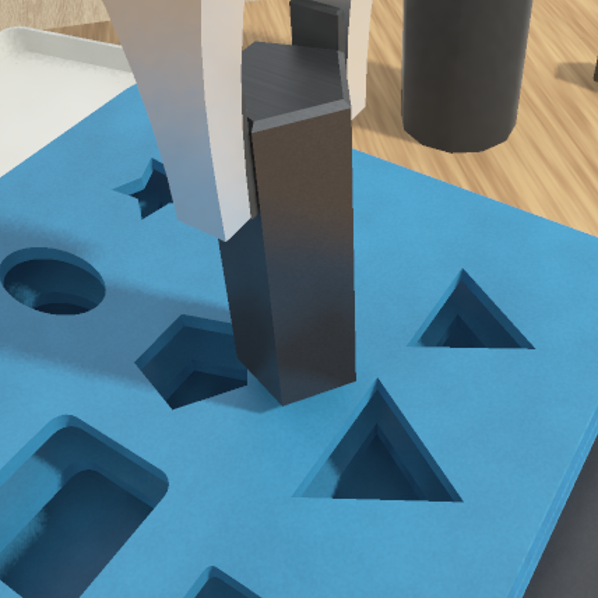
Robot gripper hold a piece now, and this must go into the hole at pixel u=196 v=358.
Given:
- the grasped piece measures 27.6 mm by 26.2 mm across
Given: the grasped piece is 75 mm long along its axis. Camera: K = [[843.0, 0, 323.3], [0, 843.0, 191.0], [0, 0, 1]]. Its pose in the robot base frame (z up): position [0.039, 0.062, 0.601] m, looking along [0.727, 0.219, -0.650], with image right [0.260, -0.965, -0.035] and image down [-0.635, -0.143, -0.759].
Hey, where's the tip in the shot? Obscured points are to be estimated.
(301, 357)
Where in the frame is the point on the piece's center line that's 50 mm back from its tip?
(287, 190)
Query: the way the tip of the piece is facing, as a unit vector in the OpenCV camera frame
[0.04, 0.76, 0.65]
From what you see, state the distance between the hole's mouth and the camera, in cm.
20.3 cm
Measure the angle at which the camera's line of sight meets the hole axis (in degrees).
39°
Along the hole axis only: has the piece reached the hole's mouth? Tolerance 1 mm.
No
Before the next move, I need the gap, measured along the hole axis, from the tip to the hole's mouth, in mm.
3.5 mm
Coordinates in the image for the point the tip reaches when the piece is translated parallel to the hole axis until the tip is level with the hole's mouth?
(302, 366)
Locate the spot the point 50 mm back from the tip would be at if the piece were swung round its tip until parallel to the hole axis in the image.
(287, 190)
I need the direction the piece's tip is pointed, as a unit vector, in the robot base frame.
[0.00, 0.00, -1.00]
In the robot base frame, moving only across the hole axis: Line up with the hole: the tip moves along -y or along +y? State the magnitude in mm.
+y, 24.7 mm
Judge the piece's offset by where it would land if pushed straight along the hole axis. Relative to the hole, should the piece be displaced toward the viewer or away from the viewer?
Away from the viewer
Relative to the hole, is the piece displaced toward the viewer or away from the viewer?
Toward the viewer
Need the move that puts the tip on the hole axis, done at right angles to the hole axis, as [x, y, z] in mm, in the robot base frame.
[-3.4, 24.7, 0.0]
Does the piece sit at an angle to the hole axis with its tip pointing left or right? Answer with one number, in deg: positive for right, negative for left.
0
